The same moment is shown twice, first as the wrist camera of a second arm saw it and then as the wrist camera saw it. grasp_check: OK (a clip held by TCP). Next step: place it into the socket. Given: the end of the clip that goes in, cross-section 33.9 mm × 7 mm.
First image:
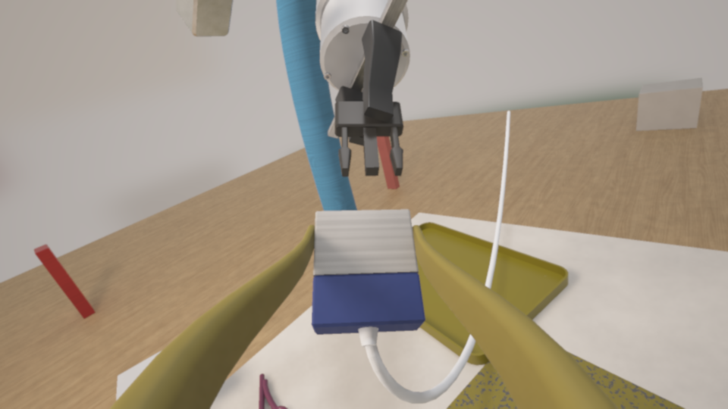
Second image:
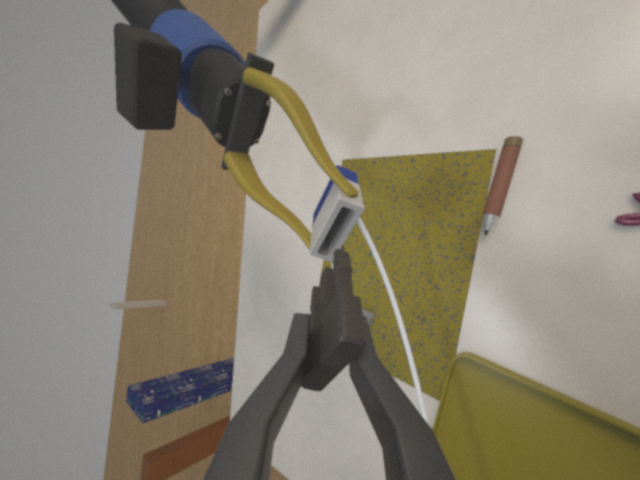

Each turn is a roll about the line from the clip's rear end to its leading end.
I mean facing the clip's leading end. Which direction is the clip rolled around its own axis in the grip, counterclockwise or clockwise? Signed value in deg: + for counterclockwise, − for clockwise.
21.0
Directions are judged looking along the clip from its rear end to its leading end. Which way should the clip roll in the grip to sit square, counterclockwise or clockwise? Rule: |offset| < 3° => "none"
Counterclockwise
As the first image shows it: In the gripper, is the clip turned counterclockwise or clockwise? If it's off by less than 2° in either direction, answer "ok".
Counterclockwise
